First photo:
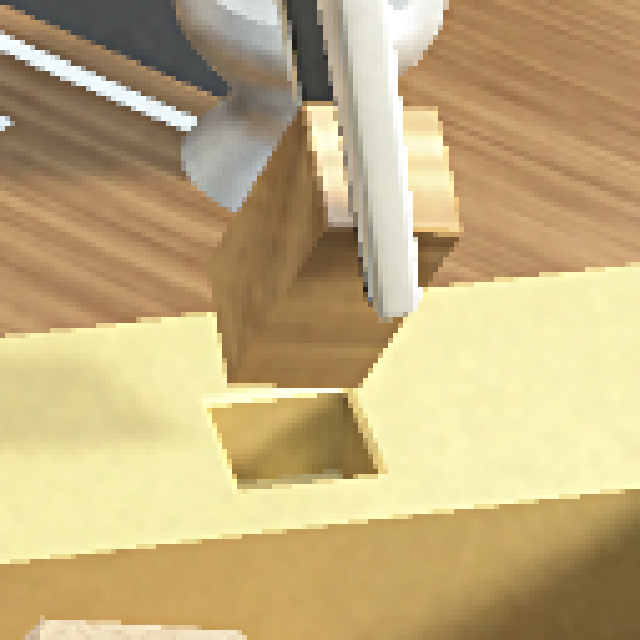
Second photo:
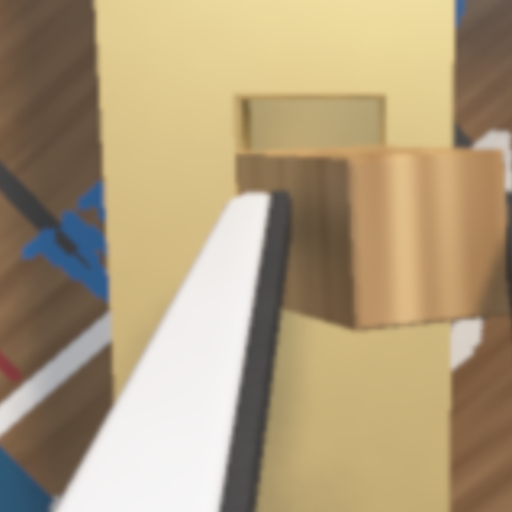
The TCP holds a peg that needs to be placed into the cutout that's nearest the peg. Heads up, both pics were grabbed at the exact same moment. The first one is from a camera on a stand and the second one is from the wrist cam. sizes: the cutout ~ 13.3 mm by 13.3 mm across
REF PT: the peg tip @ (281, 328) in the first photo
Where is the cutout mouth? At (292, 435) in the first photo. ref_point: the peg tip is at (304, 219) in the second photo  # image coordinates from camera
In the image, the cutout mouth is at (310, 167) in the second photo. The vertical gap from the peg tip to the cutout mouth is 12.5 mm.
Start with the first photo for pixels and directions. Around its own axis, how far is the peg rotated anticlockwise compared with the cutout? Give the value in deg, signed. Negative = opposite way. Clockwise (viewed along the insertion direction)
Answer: 0
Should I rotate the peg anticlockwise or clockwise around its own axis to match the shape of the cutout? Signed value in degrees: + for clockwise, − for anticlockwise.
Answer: 0
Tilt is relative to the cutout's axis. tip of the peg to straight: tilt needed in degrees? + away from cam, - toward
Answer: -21°
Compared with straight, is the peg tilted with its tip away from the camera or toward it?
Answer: It's tilted with its tip away from the camera.
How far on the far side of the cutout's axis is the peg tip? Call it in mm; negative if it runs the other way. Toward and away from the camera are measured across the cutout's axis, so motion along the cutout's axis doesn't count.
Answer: -0.5
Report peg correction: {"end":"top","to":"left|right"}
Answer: {"end":"top","to":"left"}
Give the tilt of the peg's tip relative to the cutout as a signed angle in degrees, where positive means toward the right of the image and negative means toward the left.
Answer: -17°
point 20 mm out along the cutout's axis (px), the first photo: (303, 257)
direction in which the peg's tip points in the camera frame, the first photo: [-0.28, 0.39, 0.88]
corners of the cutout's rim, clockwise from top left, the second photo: (240, 101), (378, 101), (379, 233), (243, 233)
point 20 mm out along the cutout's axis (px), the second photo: (298, 223)
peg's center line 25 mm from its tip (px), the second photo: (420, 237)
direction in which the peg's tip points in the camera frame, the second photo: [-0.40, -0.04, 0.91]
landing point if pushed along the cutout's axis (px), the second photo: (311, 185)
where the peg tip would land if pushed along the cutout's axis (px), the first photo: (274, 437)
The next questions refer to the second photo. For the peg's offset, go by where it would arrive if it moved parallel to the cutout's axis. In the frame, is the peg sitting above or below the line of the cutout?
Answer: Below
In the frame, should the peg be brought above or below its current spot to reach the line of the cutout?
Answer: Above
